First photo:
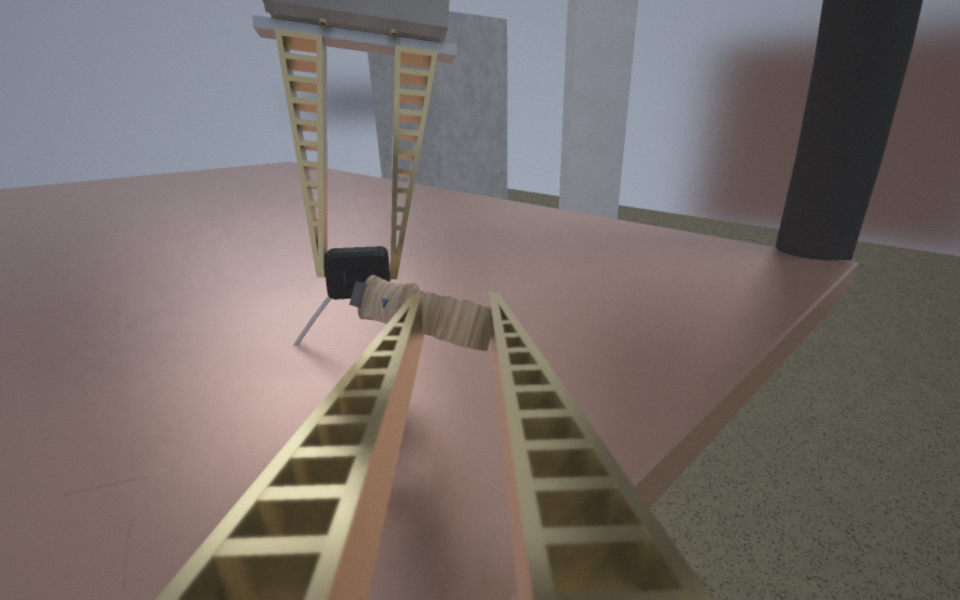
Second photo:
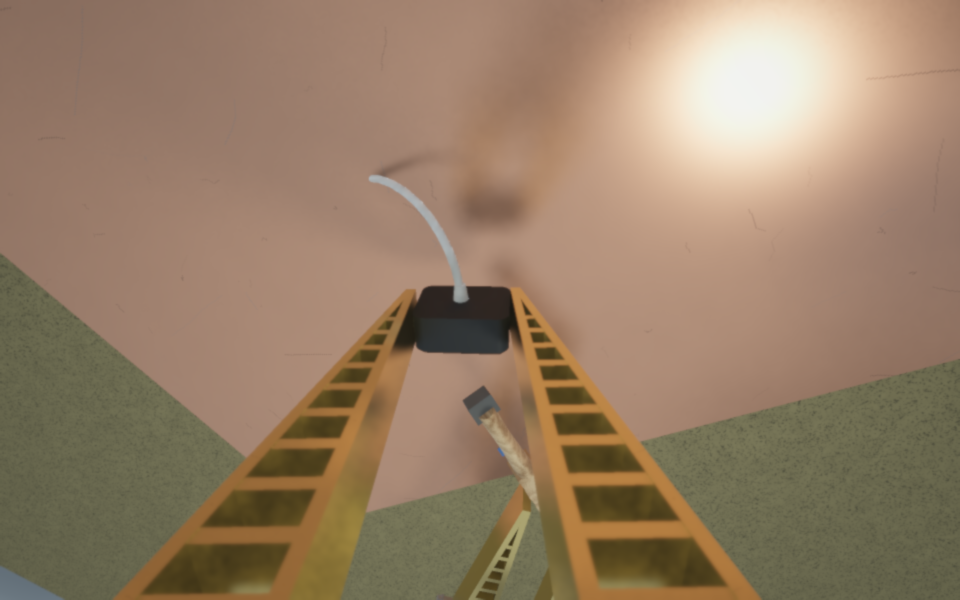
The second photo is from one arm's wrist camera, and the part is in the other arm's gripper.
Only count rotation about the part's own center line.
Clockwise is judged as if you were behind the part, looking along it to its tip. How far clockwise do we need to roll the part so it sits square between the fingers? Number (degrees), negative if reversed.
-22
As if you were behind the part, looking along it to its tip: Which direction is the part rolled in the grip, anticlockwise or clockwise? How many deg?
Clockwise, 22°
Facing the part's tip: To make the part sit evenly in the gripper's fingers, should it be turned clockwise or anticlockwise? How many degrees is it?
Clockwise, 22°
